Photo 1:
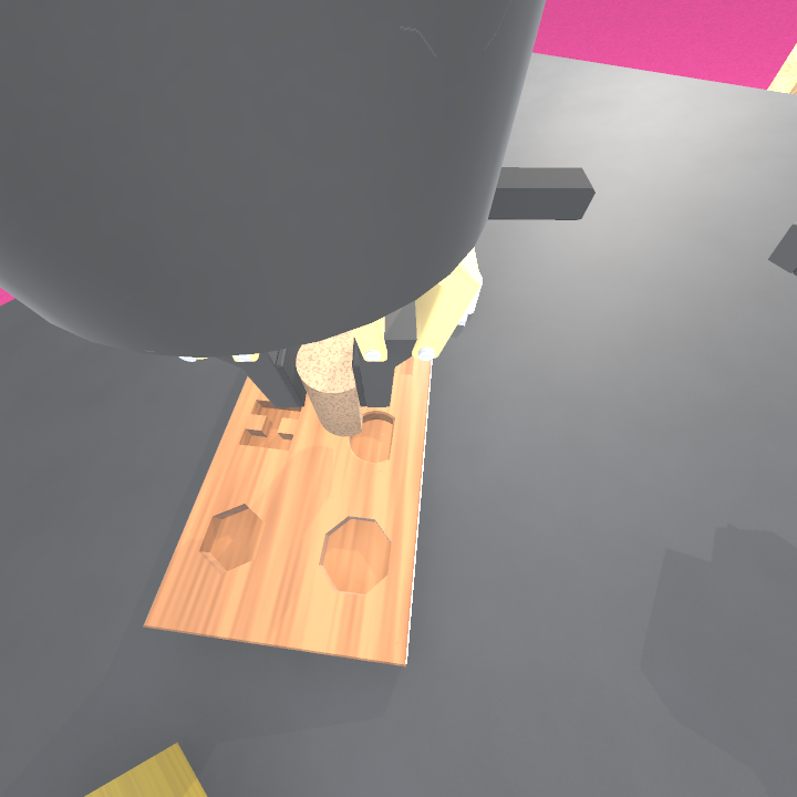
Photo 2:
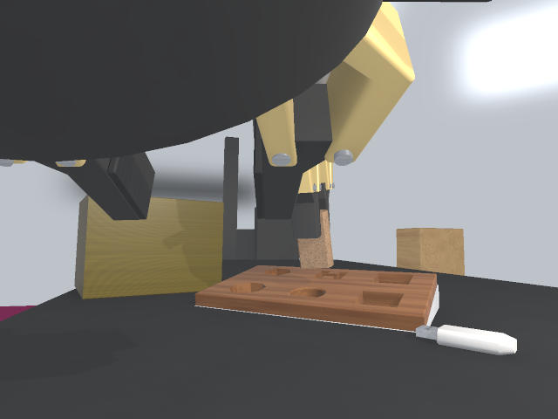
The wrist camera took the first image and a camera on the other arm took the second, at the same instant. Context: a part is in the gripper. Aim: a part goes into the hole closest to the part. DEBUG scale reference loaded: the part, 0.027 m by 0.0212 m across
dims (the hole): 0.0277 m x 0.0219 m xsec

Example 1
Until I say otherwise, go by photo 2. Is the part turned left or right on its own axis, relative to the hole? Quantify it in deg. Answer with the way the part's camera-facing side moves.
Right, 8°

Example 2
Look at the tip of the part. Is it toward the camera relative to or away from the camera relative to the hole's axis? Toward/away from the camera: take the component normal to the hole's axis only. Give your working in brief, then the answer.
Photo 2: tip at (316, 265), hole at (306, 292)
Photo 1: tip at (346, 409), hole at (375, 436)
Let g be the gap along the axis, d the offset away from photo 2's camera, and s the offset to the right in photo 2
s ≈ 9.3 mm
In photo 2 it looks 20.9 mm out along the axis: 0.96 g + 0.29 d = 20.9
In photo 1 it looks -11.7 mm across the axis (right is positive): -0.99 d - 0.11 s = -11.7
Solving: g = 18.5 mm, d = 10.8 mm
Final answer: Away
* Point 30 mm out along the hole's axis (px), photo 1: (371, 410)
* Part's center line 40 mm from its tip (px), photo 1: (336, 365)
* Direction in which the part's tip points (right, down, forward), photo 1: [-0.05, 0.44, 0.90]
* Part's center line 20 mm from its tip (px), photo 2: (314, 241)
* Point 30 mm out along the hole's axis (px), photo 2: (304, 254)
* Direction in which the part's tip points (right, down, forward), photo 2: [0.12, 0.99, 0.09]
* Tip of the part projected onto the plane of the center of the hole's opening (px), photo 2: (318, 288)
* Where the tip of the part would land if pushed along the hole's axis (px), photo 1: (351, 425)

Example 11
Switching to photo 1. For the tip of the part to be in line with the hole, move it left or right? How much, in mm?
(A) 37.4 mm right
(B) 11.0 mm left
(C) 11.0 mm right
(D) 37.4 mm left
C

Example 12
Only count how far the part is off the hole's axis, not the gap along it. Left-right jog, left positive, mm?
-11.0 mm
